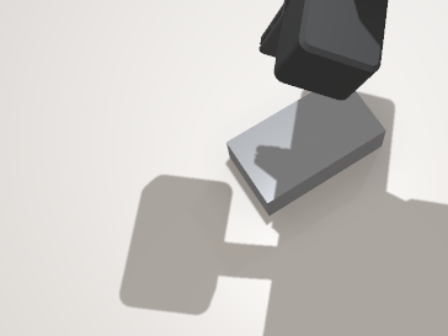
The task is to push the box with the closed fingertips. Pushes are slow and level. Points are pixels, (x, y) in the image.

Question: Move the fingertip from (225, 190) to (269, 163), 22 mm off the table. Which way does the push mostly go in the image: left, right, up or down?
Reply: right

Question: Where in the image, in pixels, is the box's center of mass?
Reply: (306, 144)

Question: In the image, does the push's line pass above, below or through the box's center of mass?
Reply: Through it

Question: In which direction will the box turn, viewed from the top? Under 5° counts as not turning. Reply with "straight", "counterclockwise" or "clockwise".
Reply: straight
